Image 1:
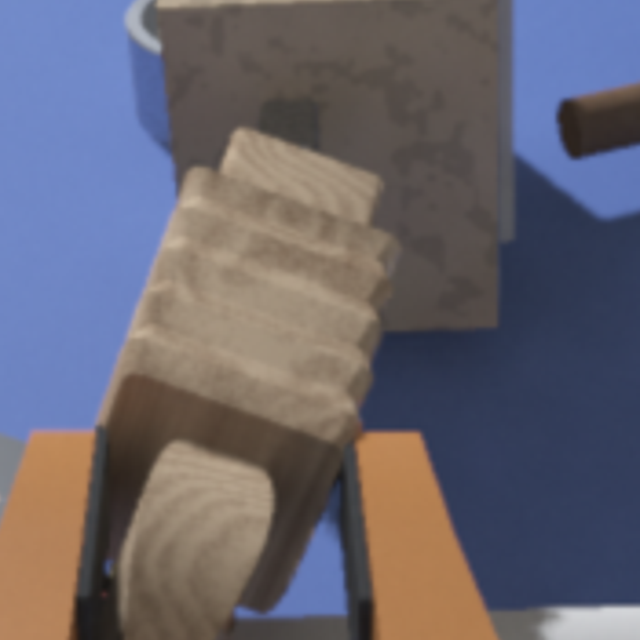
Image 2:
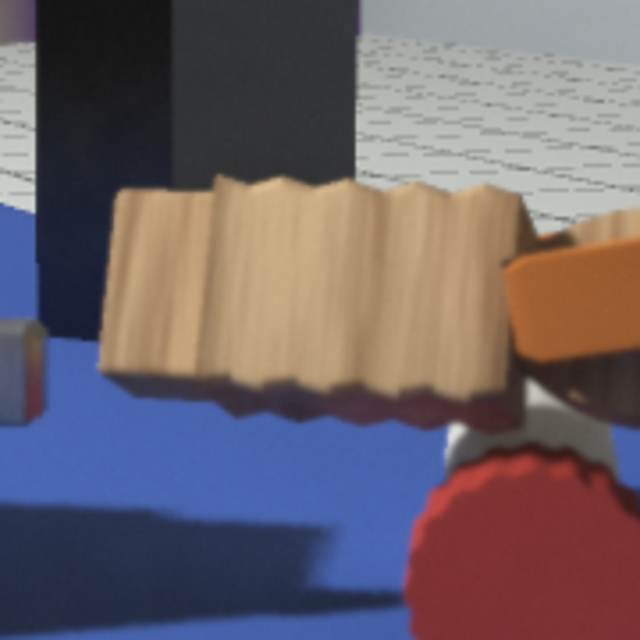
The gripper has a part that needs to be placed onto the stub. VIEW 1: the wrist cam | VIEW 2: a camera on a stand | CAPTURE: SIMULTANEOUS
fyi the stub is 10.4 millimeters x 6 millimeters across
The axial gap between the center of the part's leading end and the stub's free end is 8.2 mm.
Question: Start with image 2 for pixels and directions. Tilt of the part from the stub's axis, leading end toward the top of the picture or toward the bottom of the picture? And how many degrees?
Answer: up, 1°
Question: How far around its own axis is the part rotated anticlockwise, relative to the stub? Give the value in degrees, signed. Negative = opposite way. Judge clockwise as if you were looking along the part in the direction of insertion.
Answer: -22
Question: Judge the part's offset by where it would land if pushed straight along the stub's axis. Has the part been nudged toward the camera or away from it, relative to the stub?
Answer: Toward it
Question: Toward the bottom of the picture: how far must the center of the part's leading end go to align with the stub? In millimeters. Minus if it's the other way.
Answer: 8.1
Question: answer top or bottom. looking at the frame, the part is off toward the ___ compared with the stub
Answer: top
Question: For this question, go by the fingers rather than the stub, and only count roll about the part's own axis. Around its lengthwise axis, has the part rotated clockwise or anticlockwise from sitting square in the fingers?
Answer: clockwise
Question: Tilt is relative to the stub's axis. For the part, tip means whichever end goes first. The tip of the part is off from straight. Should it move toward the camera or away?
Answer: toward
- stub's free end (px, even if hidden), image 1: (281, 258)
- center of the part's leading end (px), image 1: (280, 232)
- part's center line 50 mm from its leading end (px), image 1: (174, 586)
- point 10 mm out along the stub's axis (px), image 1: (276, 316)
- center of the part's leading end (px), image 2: (126, 295)
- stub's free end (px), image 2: (45, 373)
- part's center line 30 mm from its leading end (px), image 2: (425, 309)
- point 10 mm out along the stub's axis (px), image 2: (142, 376)
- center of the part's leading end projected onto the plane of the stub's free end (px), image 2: (46, 293)
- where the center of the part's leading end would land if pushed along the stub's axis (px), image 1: (284, 186)
